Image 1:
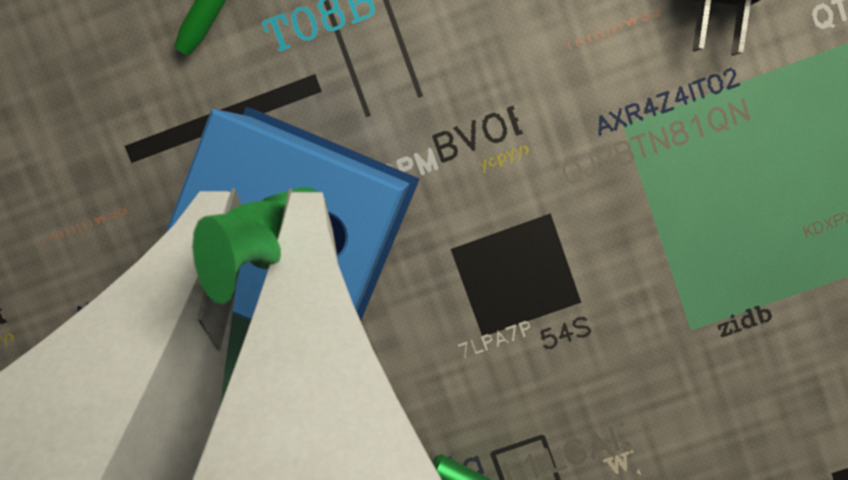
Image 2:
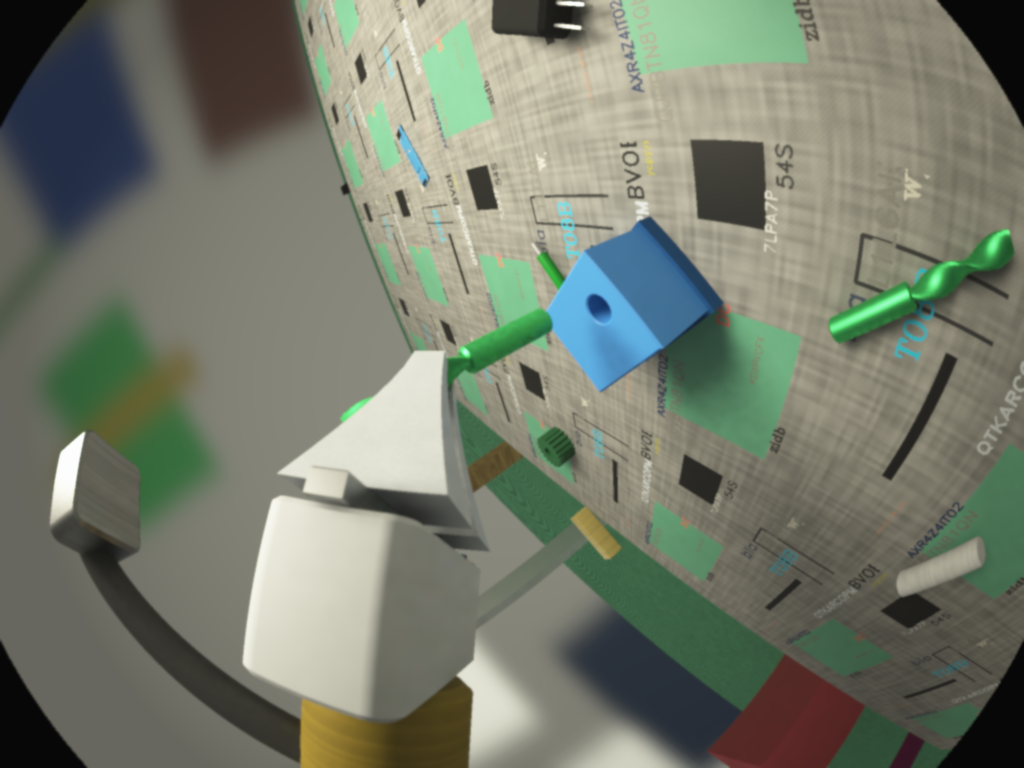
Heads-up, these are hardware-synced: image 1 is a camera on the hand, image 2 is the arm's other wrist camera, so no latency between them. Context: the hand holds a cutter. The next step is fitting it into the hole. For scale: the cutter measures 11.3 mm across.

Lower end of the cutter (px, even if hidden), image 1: [305, 209]
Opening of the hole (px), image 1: [320, 237]
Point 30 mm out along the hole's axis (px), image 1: [300, 251]
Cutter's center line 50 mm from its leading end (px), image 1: [269, 229]
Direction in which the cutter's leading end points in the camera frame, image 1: [-0.04, -0.11, 0.99]
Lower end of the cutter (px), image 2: [545, 319]
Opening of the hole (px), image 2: [598, 309]
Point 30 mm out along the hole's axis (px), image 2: [548, 340]
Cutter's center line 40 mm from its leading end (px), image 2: [465, 361]
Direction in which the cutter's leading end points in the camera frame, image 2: [0.78, -0.47, 0.41]
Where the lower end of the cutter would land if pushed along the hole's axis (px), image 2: [582, 298]
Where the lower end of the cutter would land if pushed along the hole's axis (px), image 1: [320, 203]
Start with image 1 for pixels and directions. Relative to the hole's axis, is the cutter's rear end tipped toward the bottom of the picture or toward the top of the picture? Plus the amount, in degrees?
0°
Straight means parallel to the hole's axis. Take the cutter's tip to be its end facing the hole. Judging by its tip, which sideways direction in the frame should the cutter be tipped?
Right
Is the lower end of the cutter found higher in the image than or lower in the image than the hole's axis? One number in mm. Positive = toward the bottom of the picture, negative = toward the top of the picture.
-9.7
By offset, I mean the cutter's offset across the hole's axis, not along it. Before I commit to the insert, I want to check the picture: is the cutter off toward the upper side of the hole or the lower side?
It's off toward the upper side in the picture.
